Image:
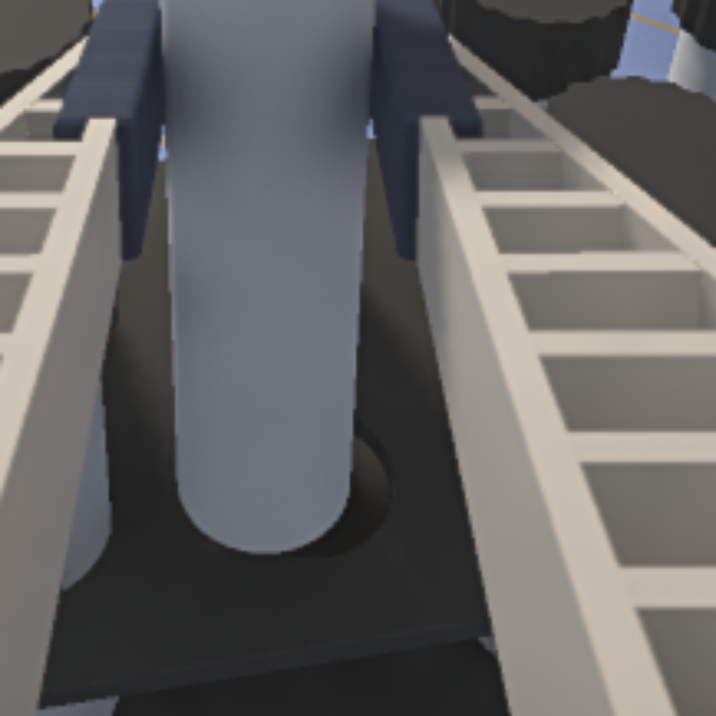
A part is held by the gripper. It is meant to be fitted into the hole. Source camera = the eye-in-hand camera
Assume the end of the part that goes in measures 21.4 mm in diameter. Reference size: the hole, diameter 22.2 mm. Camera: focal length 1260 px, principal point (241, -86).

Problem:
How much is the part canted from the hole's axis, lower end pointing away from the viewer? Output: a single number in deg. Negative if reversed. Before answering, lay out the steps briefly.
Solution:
If it were straight, the part would be seen about 32° from end-on
It's seen about 39° from end-on
Its top leans 39 - 32 = 7° away from the viewer, so its lower end points toward the viewer
Answer: -7

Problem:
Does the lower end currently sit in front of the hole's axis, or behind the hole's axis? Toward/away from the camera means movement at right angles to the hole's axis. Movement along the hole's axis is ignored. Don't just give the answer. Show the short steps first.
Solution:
Lower end at (263, 481), hole at (310, 476)
Gap along the axis ≈ 8.2 mm
Pushed straight in, it lands at (261, 519)
Its miss has a component of 46.9 px toward the viewer
Scale that way ≈ 7.18 px/mm
Offset = 46.9 / 7.18 = 6.5 mm
Answer: In front

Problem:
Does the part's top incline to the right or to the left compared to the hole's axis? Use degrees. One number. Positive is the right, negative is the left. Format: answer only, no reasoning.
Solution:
-2

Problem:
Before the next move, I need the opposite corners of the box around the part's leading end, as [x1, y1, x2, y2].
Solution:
[186, 419, 340, 550]

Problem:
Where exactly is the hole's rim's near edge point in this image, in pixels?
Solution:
(306, 558)

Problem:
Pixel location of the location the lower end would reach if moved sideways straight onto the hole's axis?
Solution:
(313, 438)

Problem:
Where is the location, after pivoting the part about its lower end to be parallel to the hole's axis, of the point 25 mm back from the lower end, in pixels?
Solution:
(269, 351)
